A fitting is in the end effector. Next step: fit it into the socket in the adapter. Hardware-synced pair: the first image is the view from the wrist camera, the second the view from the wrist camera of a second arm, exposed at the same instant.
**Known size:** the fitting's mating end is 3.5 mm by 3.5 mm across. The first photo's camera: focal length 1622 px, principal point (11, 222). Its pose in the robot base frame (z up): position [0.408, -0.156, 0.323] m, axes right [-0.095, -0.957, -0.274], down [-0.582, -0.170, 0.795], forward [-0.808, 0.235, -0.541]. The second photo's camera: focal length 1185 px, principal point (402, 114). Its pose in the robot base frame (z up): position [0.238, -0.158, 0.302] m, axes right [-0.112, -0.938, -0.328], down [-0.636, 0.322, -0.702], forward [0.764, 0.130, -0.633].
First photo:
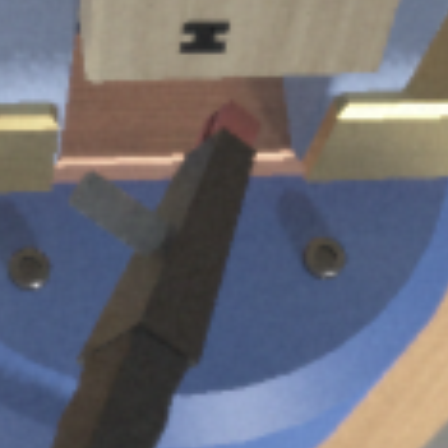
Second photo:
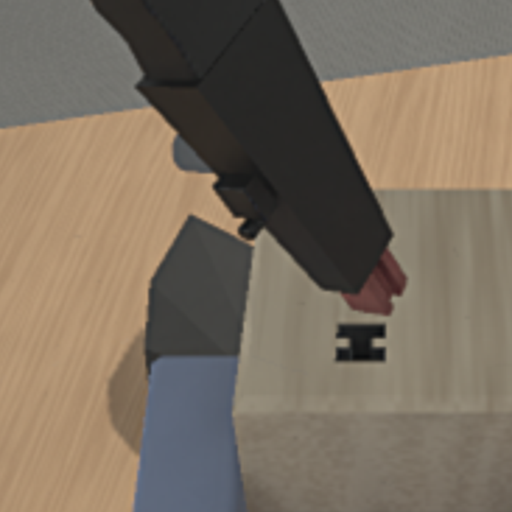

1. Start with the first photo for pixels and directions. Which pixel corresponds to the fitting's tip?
(235, 115)
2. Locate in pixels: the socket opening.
(204, 37)
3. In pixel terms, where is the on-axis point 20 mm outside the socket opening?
(236, 221)
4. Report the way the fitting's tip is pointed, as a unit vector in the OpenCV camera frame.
[0.36, -0.74, 0.57]
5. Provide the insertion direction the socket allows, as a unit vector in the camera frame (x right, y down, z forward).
[-0.06, -0.81, 0.59]
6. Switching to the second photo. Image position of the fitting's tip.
(383, 300)
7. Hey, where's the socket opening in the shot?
(361, 342)
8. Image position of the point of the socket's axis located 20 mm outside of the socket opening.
(354, 161)
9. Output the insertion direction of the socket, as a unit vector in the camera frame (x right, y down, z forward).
[0.00, 0.77, 0.64]
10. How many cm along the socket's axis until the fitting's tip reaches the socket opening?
0.74 cm
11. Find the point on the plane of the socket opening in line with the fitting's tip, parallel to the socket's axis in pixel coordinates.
(384, 361)
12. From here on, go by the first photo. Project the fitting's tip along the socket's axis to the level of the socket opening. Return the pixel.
(223, 51)
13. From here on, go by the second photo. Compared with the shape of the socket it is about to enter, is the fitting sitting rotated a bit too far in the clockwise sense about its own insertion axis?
Yes
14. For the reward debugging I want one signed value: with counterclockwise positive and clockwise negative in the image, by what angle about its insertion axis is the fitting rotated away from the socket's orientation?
-29°
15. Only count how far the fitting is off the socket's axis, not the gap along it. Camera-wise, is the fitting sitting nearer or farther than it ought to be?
nearer
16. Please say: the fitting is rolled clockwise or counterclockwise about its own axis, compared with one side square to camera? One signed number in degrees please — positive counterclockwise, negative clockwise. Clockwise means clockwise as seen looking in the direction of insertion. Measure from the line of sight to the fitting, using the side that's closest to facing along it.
35
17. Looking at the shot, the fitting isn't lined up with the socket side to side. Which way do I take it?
Left
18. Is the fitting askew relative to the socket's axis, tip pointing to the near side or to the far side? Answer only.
Near side
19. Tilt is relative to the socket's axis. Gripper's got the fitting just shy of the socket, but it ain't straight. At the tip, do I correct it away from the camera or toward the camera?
Away
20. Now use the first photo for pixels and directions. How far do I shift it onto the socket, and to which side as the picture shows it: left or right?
1.5 mm to the left
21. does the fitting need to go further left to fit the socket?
yes
